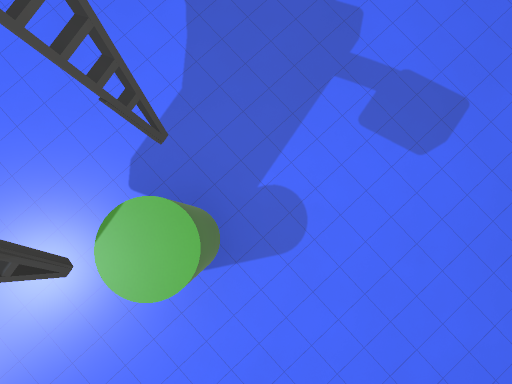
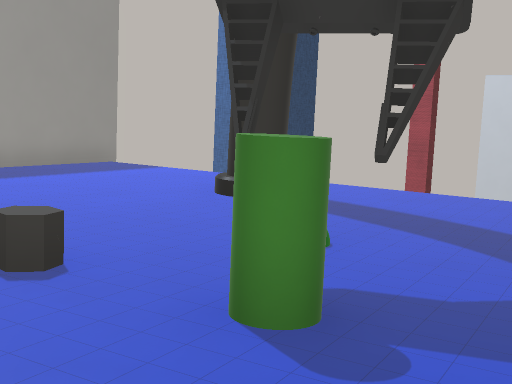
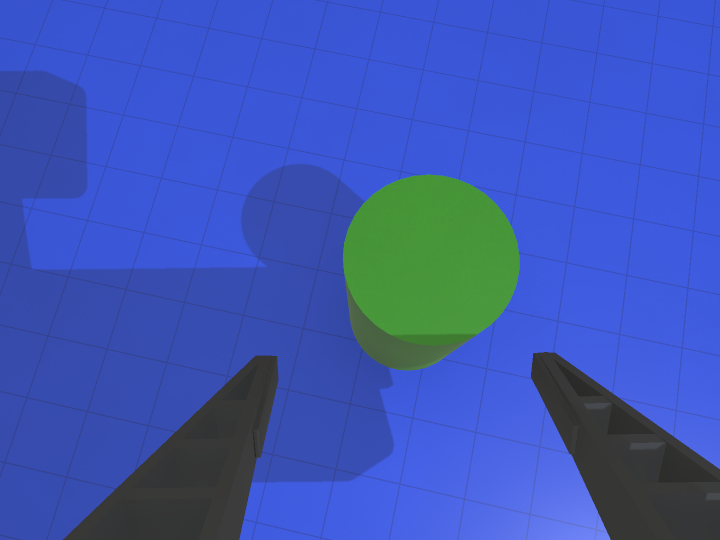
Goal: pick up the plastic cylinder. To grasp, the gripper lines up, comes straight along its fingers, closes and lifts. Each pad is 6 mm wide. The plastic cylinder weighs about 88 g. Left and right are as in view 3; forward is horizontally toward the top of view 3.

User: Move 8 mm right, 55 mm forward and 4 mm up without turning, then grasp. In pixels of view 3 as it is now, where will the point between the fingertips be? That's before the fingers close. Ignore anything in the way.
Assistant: (433, 141)

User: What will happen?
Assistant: The fingers miss it, and close on air.
